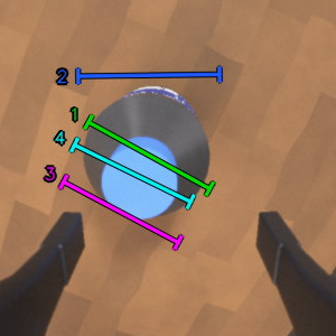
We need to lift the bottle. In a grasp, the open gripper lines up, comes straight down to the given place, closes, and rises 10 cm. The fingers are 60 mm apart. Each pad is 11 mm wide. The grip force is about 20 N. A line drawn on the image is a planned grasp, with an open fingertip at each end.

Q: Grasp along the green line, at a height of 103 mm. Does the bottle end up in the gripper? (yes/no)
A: yes
